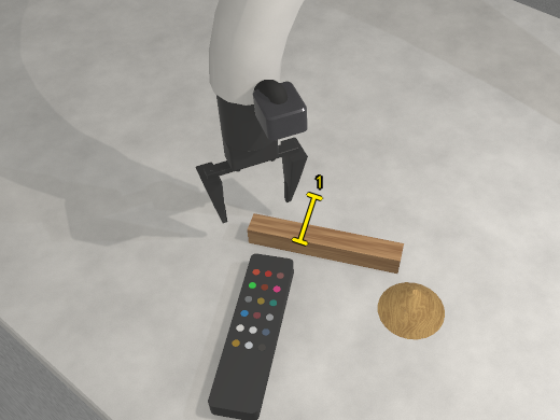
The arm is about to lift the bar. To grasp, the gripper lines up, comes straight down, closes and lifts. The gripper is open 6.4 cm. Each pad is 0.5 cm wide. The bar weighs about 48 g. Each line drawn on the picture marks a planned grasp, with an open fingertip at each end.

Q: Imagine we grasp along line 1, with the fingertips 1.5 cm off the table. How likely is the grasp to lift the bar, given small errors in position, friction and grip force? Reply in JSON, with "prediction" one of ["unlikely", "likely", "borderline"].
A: {"prediction": "unlikely"}
